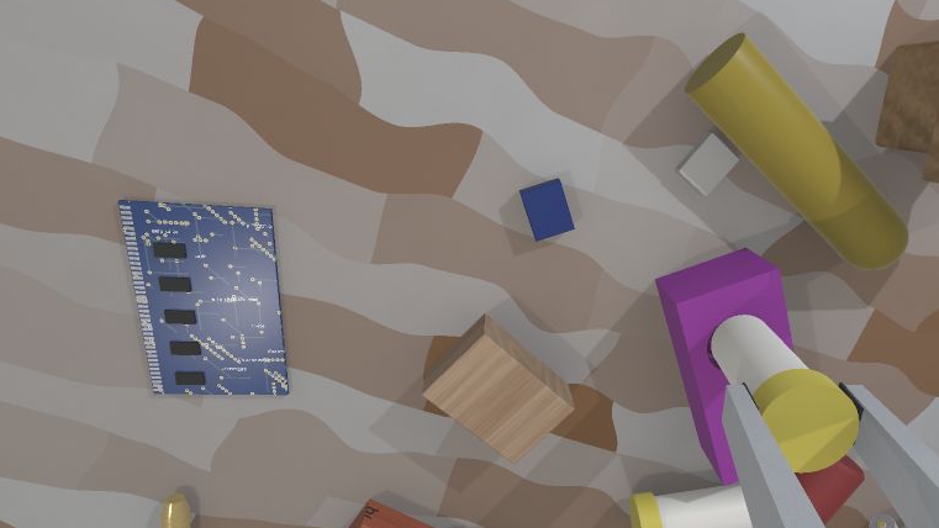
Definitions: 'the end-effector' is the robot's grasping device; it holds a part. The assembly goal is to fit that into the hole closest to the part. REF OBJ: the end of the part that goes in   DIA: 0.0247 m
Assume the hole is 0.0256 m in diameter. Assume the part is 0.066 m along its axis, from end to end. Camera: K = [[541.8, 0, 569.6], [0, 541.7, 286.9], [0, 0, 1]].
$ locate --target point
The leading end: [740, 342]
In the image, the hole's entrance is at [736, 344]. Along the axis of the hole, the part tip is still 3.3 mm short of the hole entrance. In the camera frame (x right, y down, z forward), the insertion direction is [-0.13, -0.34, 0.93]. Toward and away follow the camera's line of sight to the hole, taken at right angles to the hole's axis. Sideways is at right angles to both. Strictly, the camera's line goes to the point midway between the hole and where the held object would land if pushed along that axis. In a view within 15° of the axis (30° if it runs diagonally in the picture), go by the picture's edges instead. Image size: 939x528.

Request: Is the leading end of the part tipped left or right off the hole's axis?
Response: right

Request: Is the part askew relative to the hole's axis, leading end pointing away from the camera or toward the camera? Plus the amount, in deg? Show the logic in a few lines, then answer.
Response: Leading end at [740, 342]
50 mm back along its center line: [787, 402]
If it were straight, that would be at [806, 409]
The difference has a component of 15.9 px toward the camera
At about 2.46 px/mm, that's 15.9 / 2.46 = 6.5 mm
Its back end leans asin(6.5 / 50) = 7° that way, so its leading end points away from the camera
Final answer: away, 7 deg

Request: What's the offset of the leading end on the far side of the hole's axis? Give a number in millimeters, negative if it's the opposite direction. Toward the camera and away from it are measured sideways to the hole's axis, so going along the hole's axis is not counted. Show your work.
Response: Leading end at [740, 342], hole at [736, 344]
Gap along the axis ≈ 3.3 mm
Pushed straight in, it lands at [737, 338]
Its miss has a component of 3.8 px toward the camera
Scale that way ≈ 2.04 px/mm
Offset = 3.8 / 2.04 = 1.9 mm
Final answer: -1.9
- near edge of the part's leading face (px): [723, 324]
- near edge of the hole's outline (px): [717, 325]
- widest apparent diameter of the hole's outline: 62 px
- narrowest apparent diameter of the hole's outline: 51 px
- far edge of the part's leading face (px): [757, 360]
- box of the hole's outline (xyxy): [706, 316, 765, 372]
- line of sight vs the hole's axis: 36 deg
